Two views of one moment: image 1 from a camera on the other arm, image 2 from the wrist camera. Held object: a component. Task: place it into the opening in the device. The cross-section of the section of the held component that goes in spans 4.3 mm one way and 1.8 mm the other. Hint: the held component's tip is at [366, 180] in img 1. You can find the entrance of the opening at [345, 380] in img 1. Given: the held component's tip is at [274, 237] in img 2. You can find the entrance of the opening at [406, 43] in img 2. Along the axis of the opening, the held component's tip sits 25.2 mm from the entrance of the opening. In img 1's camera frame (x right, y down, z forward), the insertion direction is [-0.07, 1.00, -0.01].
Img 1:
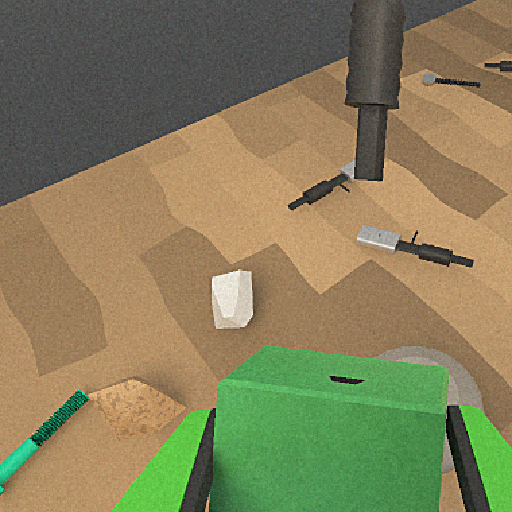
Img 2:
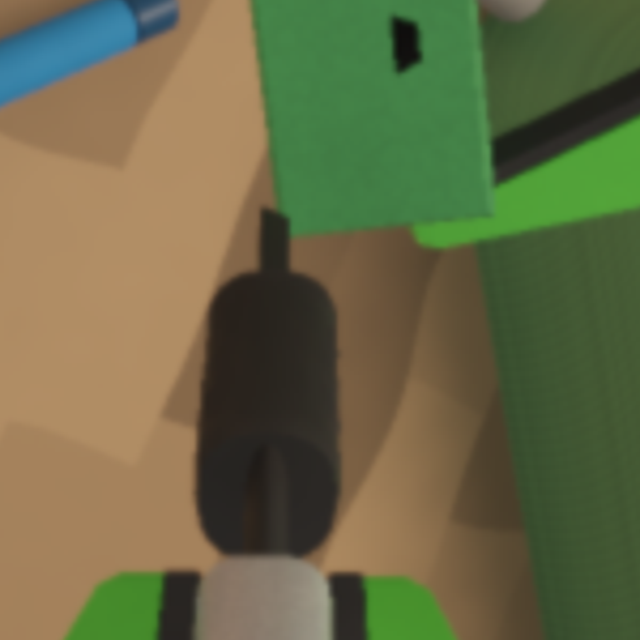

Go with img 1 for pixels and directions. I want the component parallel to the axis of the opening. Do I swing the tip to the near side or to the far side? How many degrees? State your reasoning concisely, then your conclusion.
Tip at [366, 180]
20 mm back along its center line: [376, 39]
If it were straight, that would be at [376, 39]
The difference has a component of 0.0 px to the far side
At about 1.65 px/mm, that's 0.0 / 1.65 = 0.0 mm
Its back end leans asin(0.0 / 20) = 0° that way
=> 0°

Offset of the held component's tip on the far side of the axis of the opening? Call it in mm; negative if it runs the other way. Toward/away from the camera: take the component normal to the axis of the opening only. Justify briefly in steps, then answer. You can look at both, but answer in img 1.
Img 1: tip at [366, 180], opening at [345, 380]
Img 2: tip at [274, 237], opening at [406, 43]
Let g be the gap along the axis, d the offset away from img 1's camera, and s the offset to the right in img 1
s ≈ 0.9 mm
In img 1 it looks 26.8 mm out along the axis: 0.95 g + 0.32 d = 26.8
In img 2 it looks -9.2 mm across the axis (right is positive): -0.99 d - 0.15 s = -9.2
Solving: g = 25.1 mm, d = 9.2 mm
=> +9.2

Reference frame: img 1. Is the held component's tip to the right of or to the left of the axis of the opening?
right
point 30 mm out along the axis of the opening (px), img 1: [362, 142]
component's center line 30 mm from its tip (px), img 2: [264, 573]
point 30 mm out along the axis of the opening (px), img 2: [434, 250]
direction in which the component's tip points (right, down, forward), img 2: [-0.02, -0.30, 0.95]
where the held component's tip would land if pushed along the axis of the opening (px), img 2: [279, 66]
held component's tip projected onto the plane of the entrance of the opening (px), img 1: [354, 358]
